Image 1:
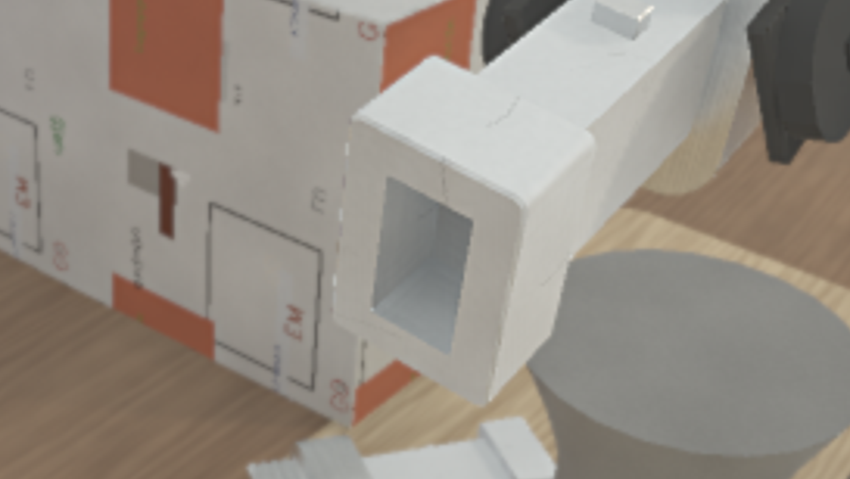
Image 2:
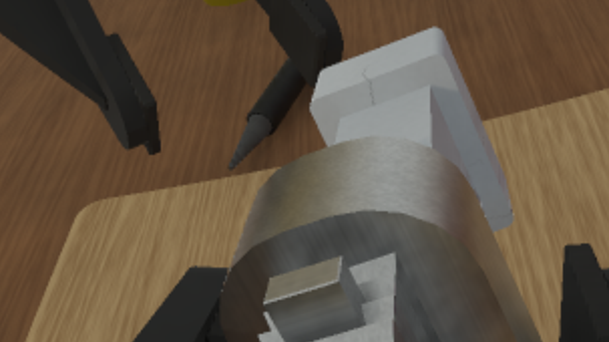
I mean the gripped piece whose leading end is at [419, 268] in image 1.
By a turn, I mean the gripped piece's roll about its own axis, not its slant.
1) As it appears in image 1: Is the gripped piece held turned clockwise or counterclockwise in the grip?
Clockwise
